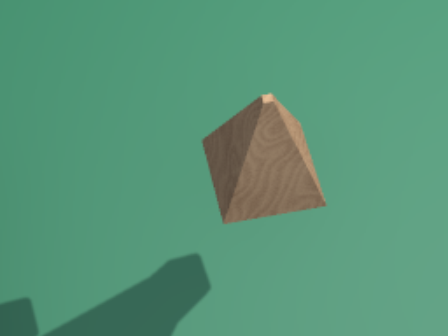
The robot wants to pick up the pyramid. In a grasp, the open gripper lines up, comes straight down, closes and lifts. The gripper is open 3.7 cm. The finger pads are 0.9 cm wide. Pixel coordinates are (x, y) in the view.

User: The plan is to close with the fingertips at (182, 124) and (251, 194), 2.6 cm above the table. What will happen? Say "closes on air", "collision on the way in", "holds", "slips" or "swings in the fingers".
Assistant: closes on air
